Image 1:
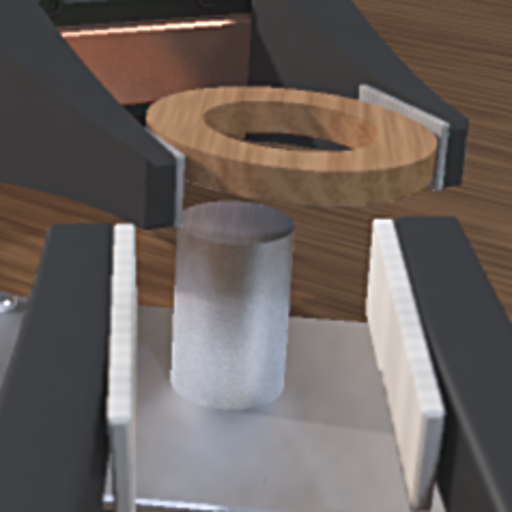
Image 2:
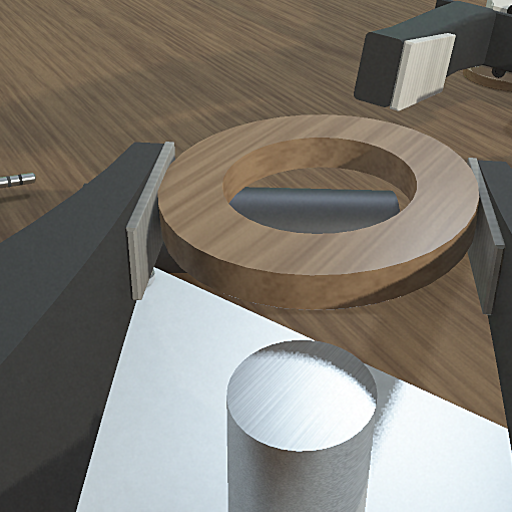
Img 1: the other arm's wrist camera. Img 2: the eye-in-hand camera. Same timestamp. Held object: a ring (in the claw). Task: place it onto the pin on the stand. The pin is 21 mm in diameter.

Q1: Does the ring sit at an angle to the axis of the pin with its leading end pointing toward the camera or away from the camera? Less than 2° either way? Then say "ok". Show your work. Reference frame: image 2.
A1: If it were straight, the ring would be seen about 58° from end-on
It's seen about 58° from end-on
Its rear end leans 58 - 58 = 0°
Answer: ok
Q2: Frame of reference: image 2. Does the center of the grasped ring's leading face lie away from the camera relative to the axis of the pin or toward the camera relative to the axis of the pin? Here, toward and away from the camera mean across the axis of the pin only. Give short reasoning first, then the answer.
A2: Image 2: leading end at (320, 212), pin at (302, 390)
Image 1: leading end at (287, 157), pin at (235, 222)
Let g be the gap along the axis, d the offset away from image 2's camera, and s the offset to the right in image 2
s ≈ 1.3 mm
In image 2 it looks 25.6 mm out along the axis: 0.71 g + 0.7 d - 0.01 s = 25.6
In image 1 it looks 10.9 mm out along the axis: 0.93 g - 0.32 d - 0.18 s = 10.9
Solving: g = 18.2 mm, d = 18.1 mm
Answer: Away
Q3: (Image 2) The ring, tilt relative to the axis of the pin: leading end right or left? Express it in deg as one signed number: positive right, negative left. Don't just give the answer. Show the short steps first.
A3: Leading end at (320, 212)
10 mm back along its center line: (320, 153)
If it were straight, that would be at (323, 153)
The difference has a component of 3.4 px left
At about 6.94 px/mm, that's 3.4 / 6.94 = 0.5 mm
Its rear end leans asin(0.5 / 10) = 3° that way, so its leading end points right
Answer: 3
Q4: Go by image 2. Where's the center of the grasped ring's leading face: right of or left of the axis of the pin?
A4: Right
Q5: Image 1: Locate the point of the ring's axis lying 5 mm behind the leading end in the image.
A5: (290, 127)
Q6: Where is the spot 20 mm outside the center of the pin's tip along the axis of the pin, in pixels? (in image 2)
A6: (308, 274)
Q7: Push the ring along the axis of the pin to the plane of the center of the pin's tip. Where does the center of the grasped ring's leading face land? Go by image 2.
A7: (315, 308)
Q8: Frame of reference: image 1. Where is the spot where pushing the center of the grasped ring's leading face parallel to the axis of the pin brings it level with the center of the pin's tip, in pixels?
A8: (280, 260)
